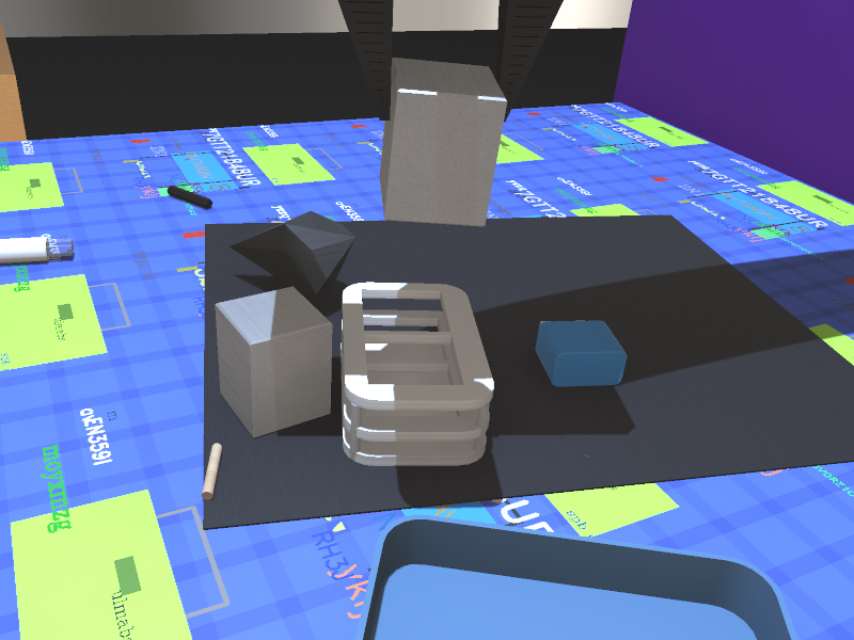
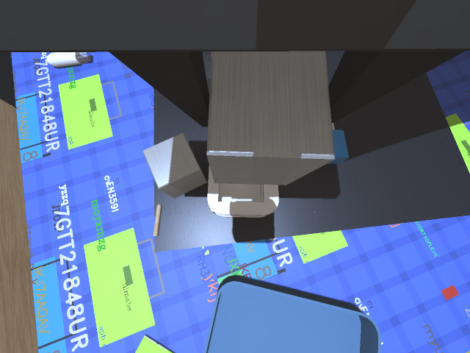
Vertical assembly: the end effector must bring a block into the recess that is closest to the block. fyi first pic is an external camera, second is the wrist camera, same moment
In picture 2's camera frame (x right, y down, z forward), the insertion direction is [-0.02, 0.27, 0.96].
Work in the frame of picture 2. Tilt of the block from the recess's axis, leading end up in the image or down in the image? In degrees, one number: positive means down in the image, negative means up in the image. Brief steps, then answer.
Leading end at x=250, y=150
50 mm back along its center line: x=268, y=104
If it were straight, that would be at x=262, y=96
The difference has a component of 7.7 px down in the image
At about 2.39 px/mm, that's 7.7 / 2.39 = 3.2 mm
Its top leans asin(3.2 / 50) = 4° that way, so its leading end points up in the image
=> -4
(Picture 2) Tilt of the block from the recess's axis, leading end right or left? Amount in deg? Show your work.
Leading end at x=250, y=150
50 mm back along its center line: x=268, y=104
If it were straight, that would be at x=262, y=96
The difference has a component of 5.1 px right
At about 2.76 px/mm, that's 5.1 / 2.76 = 1.8 mm
Its top leans asin(1.8 / 50) = 2° that way, so its leading end points left
=> Left, 2 degrees
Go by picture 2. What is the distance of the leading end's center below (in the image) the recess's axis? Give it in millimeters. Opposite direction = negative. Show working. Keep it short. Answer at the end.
Leading end at x=250, y=150, recess at x=241, y=179
Gap along the axis ≈ 82.4 mm
Pushed straight in, it lands at x=243, y=182
Its miss has a component of 3.0 px down in the image
Scale that way ≈ 0.97 px/mm
Offset = 3.0 / 0.97 = 3.1 mm
=> 3.1
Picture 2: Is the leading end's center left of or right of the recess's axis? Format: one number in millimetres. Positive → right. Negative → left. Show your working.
Leading end at x=250, y=150, recess at x=241, y=179
Gap along the axis ≈ 82.4 mm
Pushed straight in, it lands at x=243, y=182
Its miss has a component of 1.7 px right
Scale that way ≈ 1.0 px/mm
Offset = 1.7 / 1.0 = 1.7 mm
=> 1.7
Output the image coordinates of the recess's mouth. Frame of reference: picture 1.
x=412, y=358
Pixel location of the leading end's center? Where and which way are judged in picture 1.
x=429, y=202
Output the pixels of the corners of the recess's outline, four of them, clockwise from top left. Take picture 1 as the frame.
x=364, y=334, x=451, y=335, x=464, y=385, x=367, y=384
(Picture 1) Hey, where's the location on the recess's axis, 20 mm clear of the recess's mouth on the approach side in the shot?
x=415, y=323
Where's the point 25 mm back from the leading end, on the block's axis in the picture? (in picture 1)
x=437, y=147
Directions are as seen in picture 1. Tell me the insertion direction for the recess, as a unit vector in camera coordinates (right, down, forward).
[-0.08, 0.86, 0.50]
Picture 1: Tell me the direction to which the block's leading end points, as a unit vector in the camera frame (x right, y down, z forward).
[-0.12, 0.83, 0.55]
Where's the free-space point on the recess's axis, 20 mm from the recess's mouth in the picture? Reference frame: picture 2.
x=242, y=174
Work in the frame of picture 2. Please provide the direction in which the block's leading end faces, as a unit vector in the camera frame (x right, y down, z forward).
[-0.05, 0.20, 0.98]
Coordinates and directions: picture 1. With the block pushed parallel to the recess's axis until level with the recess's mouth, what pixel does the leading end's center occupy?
x=416, y=362
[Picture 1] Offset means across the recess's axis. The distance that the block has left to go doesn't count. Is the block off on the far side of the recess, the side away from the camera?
No
